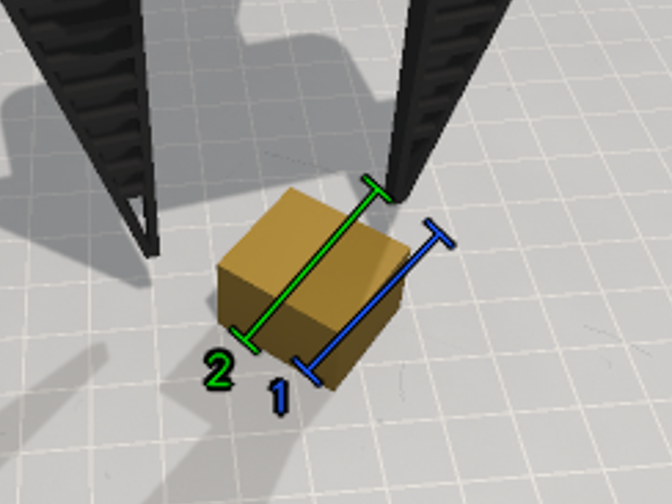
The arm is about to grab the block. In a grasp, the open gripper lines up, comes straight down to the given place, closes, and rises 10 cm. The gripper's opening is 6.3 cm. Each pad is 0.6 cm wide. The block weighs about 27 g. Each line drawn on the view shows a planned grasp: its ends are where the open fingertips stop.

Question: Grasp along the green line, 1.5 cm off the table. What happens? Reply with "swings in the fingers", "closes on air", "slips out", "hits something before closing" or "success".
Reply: success
